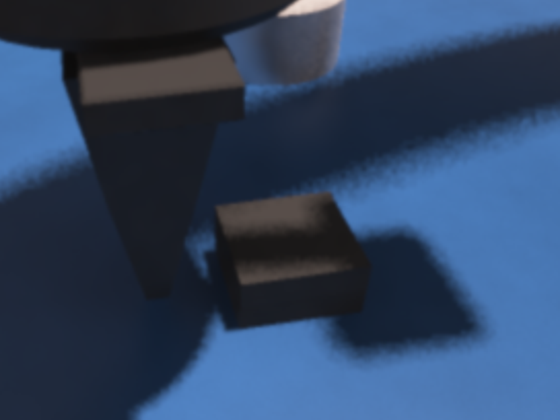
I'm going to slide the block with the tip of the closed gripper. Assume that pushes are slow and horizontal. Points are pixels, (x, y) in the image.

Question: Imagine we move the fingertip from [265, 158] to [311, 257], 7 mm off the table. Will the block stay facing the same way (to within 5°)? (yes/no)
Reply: no
